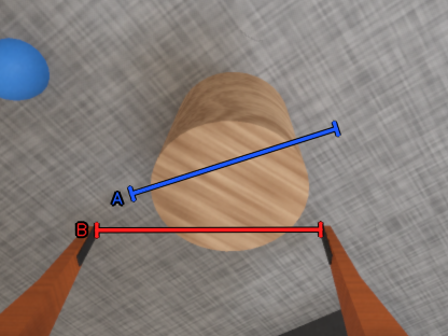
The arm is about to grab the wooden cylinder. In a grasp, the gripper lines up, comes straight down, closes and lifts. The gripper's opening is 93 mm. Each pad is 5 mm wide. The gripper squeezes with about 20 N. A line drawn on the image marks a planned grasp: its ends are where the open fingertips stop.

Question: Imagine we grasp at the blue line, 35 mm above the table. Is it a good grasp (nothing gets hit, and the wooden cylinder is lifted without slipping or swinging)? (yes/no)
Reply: yes
